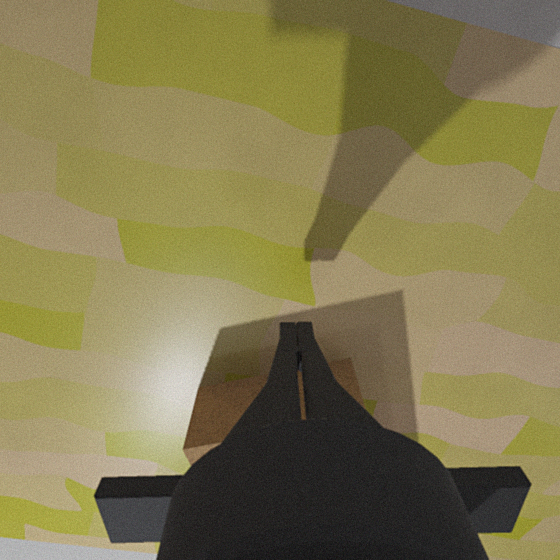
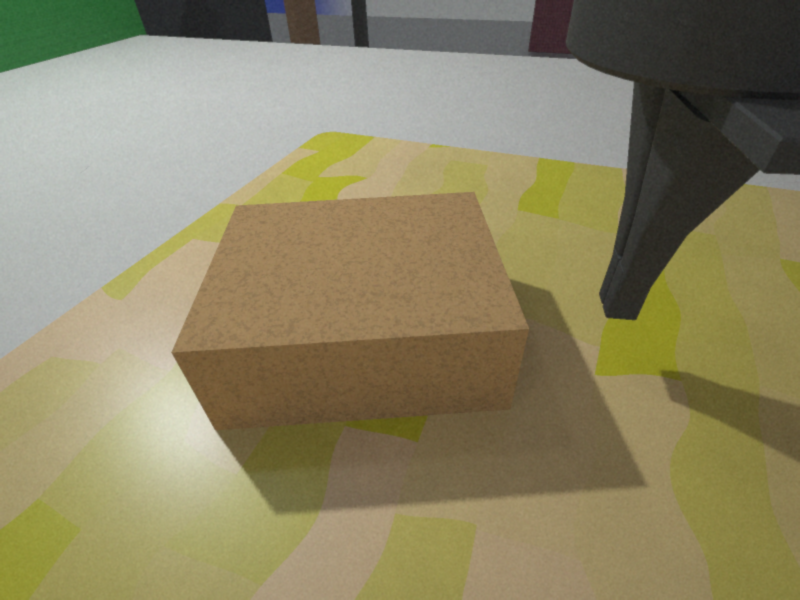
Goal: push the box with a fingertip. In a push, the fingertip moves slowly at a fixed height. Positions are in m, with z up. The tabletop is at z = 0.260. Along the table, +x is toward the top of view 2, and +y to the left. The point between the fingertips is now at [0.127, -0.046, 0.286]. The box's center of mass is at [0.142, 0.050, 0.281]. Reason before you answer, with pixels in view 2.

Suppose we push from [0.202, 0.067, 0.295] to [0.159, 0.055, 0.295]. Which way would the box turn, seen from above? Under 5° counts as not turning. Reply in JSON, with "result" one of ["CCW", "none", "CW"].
Center of mass: [359, 297]
Path: [331, 194] to [346, 244]
Looking along the push, its line passes 0.001 m right of the center of mass.
That leaves almost no lever to turn it.
Answer: {"result": "none"}
